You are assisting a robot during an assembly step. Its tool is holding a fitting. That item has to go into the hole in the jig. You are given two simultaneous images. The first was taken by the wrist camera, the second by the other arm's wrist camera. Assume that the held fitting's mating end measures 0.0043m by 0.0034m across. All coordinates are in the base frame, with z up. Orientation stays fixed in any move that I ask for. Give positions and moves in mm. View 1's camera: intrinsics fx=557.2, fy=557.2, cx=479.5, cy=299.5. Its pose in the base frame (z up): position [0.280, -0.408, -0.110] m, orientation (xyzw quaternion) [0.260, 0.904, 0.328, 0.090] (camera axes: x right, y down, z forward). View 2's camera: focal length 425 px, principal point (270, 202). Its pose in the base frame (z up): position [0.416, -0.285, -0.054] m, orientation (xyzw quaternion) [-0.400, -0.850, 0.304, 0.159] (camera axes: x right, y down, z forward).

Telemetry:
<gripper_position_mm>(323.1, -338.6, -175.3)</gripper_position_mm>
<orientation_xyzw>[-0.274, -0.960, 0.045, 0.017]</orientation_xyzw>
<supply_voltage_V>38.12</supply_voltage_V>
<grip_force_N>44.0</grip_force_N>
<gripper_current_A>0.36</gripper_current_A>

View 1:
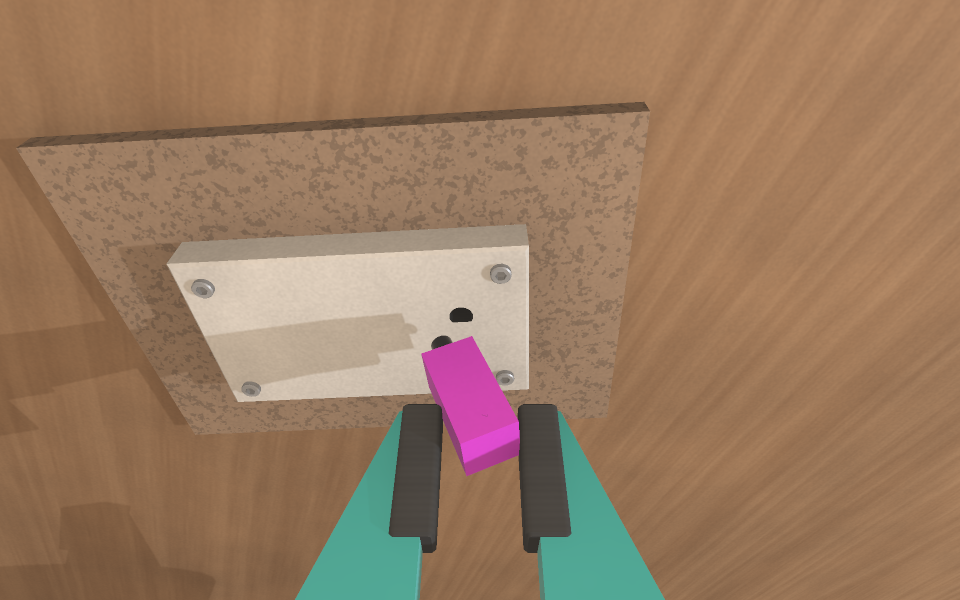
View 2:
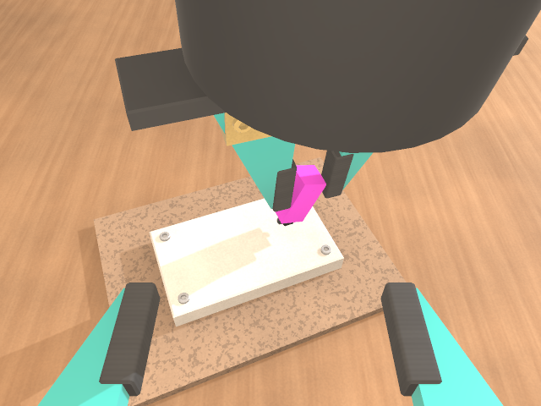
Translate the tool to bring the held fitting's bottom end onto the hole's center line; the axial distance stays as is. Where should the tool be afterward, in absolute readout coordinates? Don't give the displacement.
(318.3, -338.7, -175.3)
